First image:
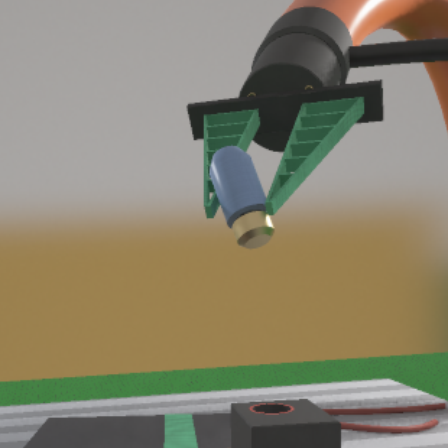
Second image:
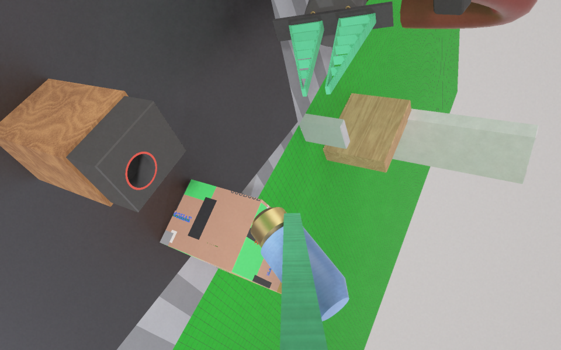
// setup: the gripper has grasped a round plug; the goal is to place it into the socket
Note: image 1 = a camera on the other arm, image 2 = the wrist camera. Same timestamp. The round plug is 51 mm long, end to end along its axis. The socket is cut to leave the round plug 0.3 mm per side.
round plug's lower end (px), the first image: (257, 241)
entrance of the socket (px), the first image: (271, 408)
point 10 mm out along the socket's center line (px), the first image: (271, 388)
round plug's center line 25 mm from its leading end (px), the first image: (241, 198)
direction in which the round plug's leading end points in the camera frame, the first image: [0.26, 0.90, -0.35]
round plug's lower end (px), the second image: (264, 217)
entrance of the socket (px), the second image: (141, 170)
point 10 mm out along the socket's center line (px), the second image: (154, 174)
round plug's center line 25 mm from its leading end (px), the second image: (296, 259)
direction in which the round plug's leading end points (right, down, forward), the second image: [-0.56, -0.65, 0.51]
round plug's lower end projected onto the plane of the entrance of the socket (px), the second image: (143, 179)
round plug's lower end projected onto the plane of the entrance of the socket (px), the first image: (261, 407)

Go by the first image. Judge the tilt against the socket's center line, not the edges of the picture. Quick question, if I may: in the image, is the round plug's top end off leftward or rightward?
It is off 17.1° leftward.

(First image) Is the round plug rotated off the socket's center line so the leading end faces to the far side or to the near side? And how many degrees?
26.0 deg to the near side

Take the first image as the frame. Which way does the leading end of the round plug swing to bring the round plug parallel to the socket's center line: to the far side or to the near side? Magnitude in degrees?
26.0 deg to the far side

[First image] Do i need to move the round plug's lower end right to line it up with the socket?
yes

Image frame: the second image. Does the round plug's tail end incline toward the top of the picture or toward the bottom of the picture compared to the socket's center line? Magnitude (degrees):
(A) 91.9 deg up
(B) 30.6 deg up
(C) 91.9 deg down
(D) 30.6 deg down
D

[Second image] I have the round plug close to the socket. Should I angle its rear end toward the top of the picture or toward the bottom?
Top

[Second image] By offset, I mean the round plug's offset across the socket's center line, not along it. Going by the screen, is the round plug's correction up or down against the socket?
The correction is up on the screen.
